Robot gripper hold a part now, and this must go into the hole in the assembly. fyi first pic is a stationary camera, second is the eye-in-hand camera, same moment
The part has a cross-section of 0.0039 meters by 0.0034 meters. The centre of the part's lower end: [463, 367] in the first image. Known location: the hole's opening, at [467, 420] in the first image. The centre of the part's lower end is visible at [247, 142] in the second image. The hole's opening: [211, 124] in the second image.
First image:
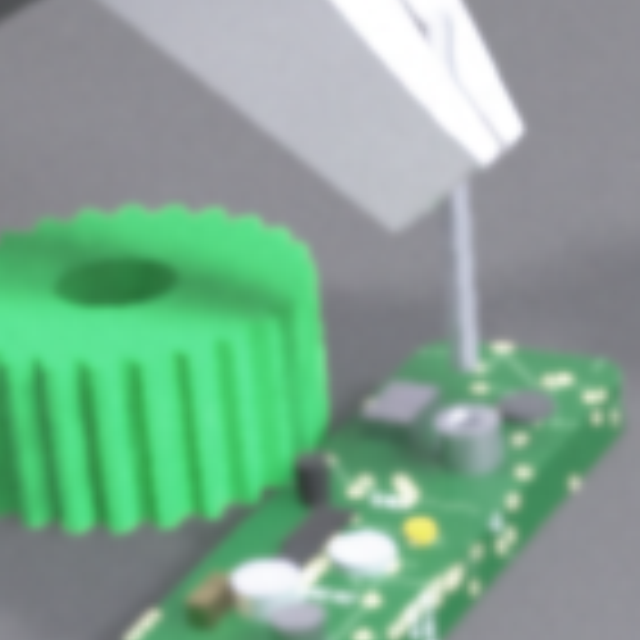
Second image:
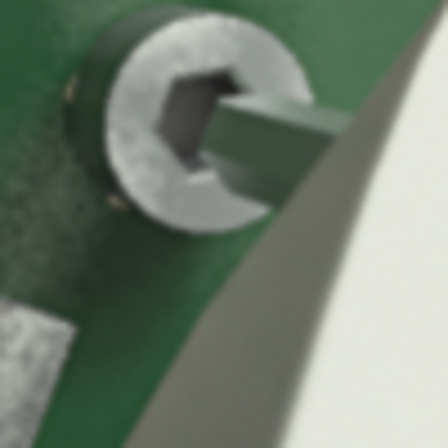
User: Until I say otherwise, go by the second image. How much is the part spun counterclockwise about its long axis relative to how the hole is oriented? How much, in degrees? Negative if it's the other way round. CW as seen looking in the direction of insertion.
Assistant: -2

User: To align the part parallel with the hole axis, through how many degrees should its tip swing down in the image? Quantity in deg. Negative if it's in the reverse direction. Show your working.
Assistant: Tip at [247, 142]
10 mm back along its center line: [331, 169]
If it were straight, that would be at [336, 171]
The difference has a component of 0.2 px up in the image
At about 30.01 px/mm, that's 0.2 / 30.01 = 0.0 mm
Its tail end leans asin(0.0 / 10) = 0° that way
Final answer: 0

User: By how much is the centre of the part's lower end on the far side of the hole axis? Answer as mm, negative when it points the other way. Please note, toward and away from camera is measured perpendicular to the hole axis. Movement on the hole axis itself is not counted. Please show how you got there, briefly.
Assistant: The second image: tip at [247, 142], hole at [211, 124]
The first image: tip at [463, 367], hole at [467, 420]
Let g be the gap along the axis, d the offset away from the second image's camera, and s the offset downward in the second image
s ≈ 0.2 mm
In the second image it looks 1.4 mm out along the axis: 0.3 g + 0.95 d = 1.4
In the first image it looks 6.5 mm out along the axis: 0.9 g - 0.4 d + 0.17 s = 6.5
Solving: g = 6.9 mm, d = -0.7 mm
Final answer: -0.7

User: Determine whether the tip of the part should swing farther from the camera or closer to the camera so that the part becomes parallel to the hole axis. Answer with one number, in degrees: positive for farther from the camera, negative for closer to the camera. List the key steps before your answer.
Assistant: If it were straight, the part would be seen about 18° from end-on
It's seen about 17° from end-on
Its tail end leans 18 - 17 = 1° closer to the camera, so its tip points farther from the camera
Final answer: -1

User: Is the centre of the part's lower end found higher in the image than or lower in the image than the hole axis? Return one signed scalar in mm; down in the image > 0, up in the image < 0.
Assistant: 0.2
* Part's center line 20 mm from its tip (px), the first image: [454, 215]
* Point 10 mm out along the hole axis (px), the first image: [461, 346]
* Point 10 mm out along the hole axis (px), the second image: [292, 150]
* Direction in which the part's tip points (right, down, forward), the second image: [-0.29, -0.15, 0.94]
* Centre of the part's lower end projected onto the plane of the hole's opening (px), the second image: [193, 124]
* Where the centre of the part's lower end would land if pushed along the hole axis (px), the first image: [467, 417]

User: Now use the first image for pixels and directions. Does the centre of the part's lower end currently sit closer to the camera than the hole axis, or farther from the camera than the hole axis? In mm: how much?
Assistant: 0.7 mm farther

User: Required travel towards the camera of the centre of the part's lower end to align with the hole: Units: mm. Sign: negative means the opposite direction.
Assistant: 0.7

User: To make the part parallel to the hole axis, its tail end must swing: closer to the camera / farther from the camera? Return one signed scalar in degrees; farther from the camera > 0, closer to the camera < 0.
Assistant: -1

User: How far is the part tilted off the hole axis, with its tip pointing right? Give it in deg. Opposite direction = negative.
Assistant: 0

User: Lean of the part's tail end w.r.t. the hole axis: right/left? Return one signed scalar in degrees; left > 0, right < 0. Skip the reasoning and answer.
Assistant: 0
